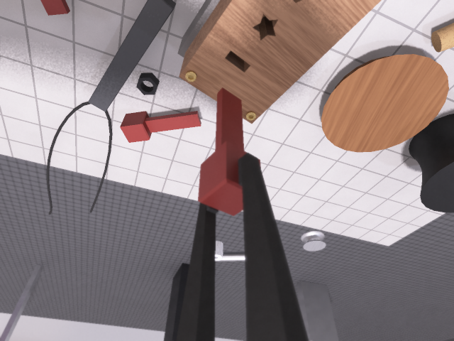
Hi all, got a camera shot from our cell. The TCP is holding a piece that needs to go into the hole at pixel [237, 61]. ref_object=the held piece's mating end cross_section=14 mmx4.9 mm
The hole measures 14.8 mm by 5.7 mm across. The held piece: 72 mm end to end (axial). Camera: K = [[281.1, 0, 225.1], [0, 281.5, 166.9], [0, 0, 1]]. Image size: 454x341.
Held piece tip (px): (229, 96)
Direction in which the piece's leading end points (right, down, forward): [0.00, -0.76, 0.65]
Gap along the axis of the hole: 16.2 mm
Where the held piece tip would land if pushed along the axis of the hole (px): (229, 82)
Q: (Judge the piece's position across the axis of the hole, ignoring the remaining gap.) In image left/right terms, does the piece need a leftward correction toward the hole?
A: No
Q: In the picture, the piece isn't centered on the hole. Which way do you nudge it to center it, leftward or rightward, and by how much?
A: Rightward, 4.7 mm
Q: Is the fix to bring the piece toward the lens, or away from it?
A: Toward the lens, 13.0 mm.
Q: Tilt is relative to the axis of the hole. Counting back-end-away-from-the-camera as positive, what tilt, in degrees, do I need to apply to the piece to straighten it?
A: -2 degrees
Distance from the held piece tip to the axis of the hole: 13.8 mm
